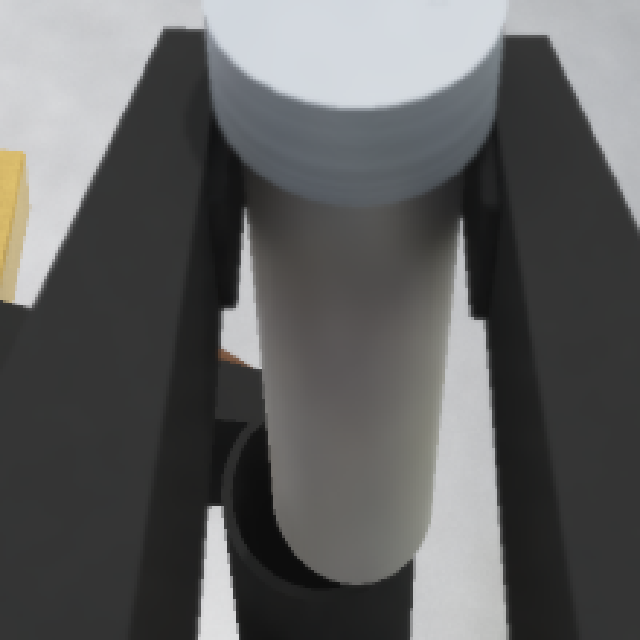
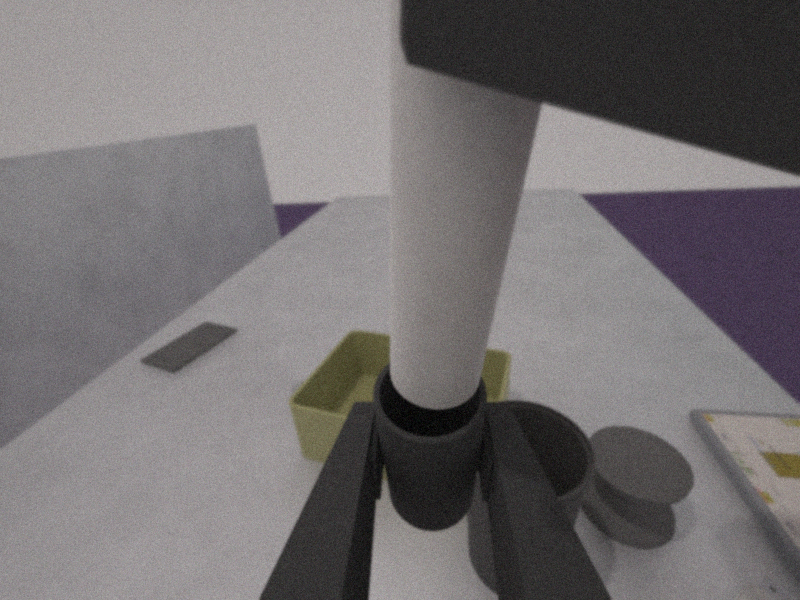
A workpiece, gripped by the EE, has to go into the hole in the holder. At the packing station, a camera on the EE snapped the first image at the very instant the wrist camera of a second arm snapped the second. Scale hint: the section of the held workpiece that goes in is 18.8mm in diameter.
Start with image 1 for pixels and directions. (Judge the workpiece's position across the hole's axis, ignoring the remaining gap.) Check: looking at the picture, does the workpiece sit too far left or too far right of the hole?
Too far right
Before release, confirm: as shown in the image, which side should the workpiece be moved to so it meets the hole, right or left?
Left
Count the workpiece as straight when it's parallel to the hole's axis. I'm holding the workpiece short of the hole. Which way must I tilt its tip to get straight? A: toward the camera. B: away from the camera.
A
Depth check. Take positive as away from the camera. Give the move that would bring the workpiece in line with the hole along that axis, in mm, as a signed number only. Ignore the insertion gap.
+1
